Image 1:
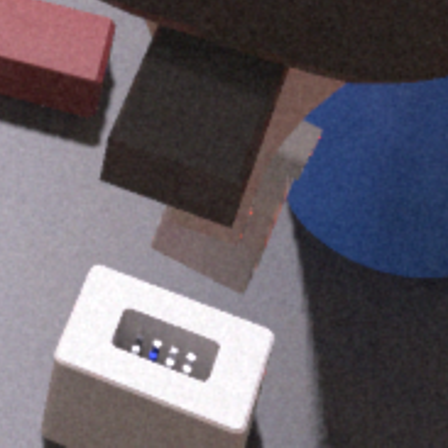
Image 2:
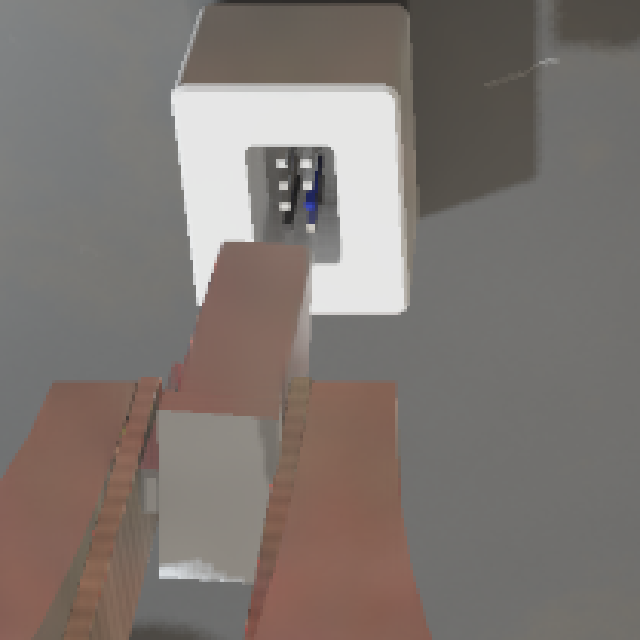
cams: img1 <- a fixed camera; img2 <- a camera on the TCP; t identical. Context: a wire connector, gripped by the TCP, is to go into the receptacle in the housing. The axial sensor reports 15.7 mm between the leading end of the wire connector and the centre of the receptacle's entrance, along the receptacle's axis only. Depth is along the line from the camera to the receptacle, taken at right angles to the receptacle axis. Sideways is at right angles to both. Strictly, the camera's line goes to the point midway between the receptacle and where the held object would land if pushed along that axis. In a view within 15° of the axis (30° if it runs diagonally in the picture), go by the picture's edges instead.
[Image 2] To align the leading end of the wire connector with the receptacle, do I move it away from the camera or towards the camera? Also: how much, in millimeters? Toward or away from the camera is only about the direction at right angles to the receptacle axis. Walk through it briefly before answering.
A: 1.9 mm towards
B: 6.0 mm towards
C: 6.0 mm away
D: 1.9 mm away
Image 2: tip at (265, 307), receptacle at (294, 206)
Image 1: tip at (204, 255), receptacle at (165, 343)
Let g be the gap along the axis, d the offset away from image 2's camera, and s the offset to the right in image 2
s ≈ -0.5 mm
In image 2 it looks 7.4 mm out along the axis: 0.57 g + 0.82 d = 7.4
In image 1 it looks 2.0 mm across the axis (right is positive): -0.95 d - 0.33 s = 2.0
Solving: g = 15.8 mm, d = -1.9 mm
Answer: D
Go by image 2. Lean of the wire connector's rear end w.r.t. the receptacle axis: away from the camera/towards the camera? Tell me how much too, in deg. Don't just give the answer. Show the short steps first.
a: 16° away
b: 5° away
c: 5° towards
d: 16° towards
If it were straight, the wire connector would be seen about 38° from end-on
It's seen about 33° from end-on
Its rear end leans 38 - 33 = 5° towards the camera, so its tip points away from the camera
Answer: c
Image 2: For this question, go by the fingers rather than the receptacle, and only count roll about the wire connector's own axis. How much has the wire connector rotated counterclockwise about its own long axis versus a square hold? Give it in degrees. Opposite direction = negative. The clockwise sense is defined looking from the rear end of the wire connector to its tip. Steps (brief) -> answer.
Across its tip, its midline runs from (220, 304) to (311, 311)
Square in the fingers, that would run from (220, 307) to (311, 307)
So it's rolled about 5° clockwise
Answer: -5
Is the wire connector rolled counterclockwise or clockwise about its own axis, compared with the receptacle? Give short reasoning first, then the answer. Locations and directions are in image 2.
Across its tip, its midline runs from (220, 304) to (311, 311)
Matched to the receptacle, that would run from (220, 307) to (311, 307)
So it's rolled about 5° clockwise
Answer: Clockwise
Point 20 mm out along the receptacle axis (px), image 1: (192, 222)
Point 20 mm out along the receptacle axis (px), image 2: (261, 368)
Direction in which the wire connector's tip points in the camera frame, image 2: [0.00, -0.45, 0.89]
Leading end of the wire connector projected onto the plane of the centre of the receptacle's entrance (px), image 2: (291, 185)
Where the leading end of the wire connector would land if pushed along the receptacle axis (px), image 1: (182, 350)
